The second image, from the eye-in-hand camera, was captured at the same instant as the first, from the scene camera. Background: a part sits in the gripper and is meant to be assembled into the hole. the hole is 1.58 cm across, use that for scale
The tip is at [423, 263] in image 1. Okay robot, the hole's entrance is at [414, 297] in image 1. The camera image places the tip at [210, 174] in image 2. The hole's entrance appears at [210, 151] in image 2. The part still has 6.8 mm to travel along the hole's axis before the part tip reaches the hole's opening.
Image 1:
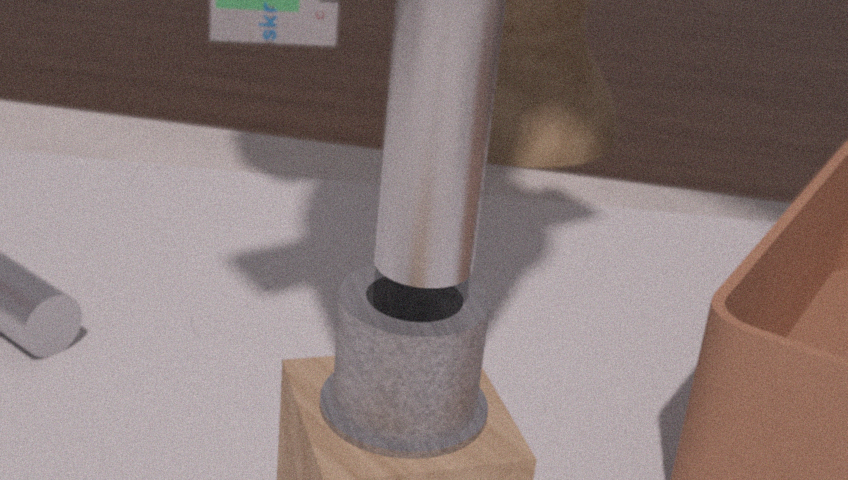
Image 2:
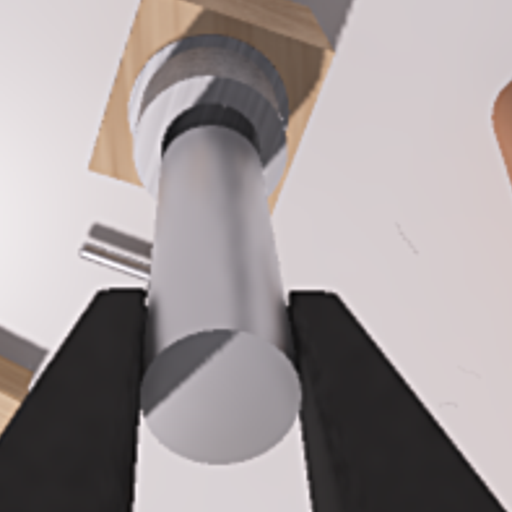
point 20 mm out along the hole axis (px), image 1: [426, 184]
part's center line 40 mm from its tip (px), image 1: [449, 17]
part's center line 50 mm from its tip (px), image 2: [217, 339]
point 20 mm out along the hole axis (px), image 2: [212, 198]
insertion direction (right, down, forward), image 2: [-0.03, -0.42, 0.91]
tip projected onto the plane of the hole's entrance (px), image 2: [210, 159]
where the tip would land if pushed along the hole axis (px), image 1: [419, 301]
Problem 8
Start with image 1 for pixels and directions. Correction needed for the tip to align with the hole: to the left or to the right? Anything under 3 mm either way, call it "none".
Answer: none
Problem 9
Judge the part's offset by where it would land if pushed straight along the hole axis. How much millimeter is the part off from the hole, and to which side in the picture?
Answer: 0.9 mm to the right
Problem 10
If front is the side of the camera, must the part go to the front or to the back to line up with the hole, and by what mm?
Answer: To the back, 1.2 mm.
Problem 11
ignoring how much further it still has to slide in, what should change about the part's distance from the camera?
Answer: make it farther
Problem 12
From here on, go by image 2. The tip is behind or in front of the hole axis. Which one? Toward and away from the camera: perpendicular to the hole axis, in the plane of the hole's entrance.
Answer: behind
